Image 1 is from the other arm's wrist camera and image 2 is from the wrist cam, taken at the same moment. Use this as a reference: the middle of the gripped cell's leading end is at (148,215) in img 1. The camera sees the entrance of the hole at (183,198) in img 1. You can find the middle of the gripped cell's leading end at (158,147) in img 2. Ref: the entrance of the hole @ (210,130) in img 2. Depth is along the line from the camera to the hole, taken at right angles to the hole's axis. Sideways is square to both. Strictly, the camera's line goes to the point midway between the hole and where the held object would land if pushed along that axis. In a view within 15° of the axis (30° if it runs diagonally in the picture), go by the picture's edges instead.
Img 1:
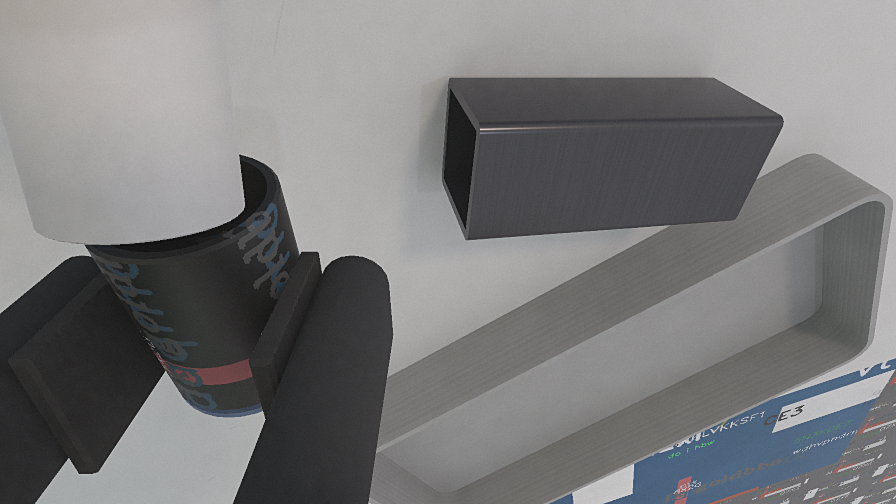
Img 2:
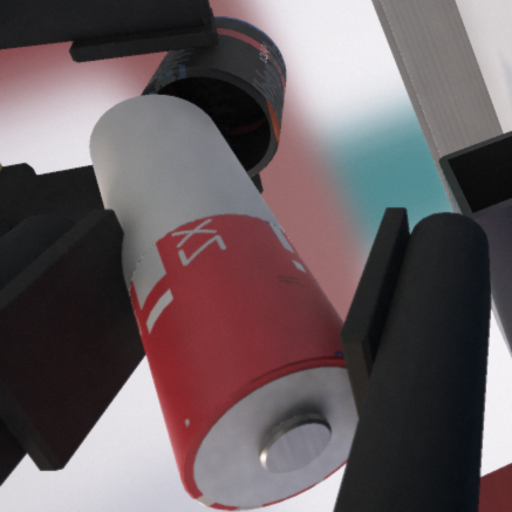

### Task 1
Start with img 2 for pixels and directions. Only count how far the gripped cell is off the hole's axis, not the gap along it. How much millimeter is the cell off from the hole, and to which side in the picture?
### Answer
5.9 mm to the left
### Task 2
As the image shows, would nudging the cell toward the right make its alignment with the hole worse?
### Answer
No
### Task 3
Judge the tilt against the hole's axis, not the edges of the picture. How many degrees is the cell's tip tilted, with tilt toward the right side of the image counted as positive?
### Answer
-18°
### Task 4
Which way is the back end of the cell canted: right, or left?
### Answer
It's canted right.
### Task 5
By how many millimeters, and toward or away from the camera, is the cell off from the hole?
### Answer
4.5 mm away from the camera.
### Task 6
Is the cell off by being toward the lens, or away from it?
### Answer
Away from the lens, 4.5 mm.
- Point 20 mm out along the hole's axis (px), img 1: (104,17)
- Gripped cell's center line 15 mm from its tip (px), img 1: (117,56)
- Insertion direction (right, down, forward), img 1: [0.00, 0.74, 0.67]
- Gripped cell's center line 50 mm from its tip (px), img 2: (247,337)
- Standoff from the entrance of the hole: 3.3 mm
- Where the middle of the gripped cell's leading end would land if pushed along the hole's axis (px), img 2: (162,138)
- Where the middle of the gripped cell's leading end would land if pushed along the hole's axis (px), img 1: (161,239)
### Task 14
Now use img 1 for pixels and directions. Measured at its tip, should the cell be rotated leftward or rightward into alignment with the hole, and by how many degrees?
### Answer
Rightward, 13°
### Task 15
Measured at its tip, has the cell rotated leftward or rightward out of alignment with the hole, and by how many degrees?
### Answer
Leftward, 13°
